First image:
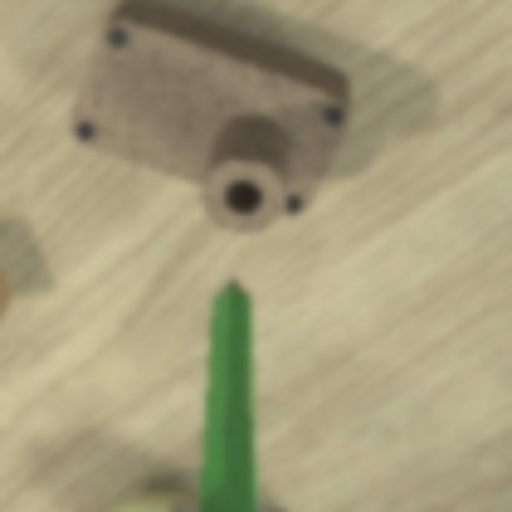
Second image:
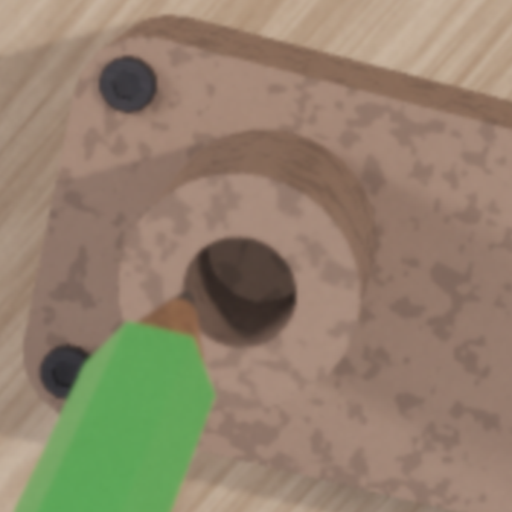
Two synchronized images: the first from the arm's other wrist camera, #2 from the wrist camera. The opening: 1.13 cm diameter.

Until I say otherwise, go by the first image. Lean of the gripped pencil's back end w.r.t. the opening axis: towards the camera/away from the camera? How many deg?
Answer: 12° towards

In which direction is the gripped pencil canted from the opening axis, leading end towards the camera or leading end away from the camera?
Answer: Away

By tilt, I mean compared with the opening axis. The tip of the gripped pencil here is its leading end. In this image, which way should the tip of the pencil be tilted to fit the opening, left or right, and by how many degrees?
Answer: Right, 3 degrees

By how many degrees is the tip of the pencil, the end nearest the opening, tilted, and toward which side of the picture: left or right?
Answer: 3° to the left

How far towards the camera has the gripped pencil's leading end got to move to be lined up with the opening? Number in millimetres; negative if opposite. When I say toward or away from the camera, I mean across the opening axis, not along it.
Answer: 6.2
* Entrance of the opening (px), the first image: [243, 197]
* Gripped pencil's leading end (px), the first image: [233, 279]
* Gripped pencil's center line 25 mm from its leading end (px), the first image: [232, 317]
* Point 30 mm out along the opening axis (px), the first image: [233, 252]
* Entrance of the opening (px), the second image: [239, 292]
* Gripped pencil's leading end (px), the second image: [186, 296]
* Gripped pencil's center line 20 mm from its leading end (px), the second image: [144, 394]
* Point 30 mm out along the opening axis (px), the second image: [205, 359]
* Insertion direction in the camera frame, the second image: [-0.07, -0.28, 0.96]
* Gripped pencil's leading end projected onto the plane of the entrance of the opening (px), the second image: [226, 229]
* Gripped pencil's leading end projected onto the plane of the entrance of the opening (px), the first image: [244, 217]

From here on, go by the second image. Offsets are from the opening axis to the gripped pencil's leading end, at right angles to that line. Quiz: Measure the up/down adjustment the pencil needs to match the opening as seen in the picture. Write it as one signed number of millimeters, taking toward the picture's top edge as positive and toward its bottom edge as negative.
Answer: -6.3 mm

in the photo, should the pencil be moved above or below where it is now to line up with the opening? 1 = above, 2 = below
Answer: 2
